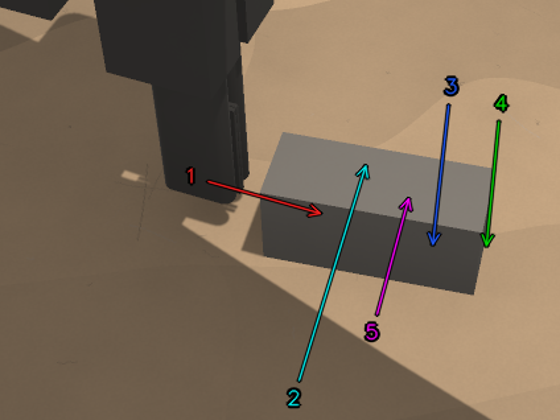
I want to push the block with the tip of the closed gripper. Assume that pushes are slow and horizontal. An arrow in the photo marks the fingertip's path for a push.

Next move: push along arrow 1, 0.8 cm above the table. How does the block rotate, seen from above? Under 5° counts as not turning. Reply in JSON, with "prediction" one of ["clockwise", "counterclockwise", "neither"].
{"prediction": "neither"}
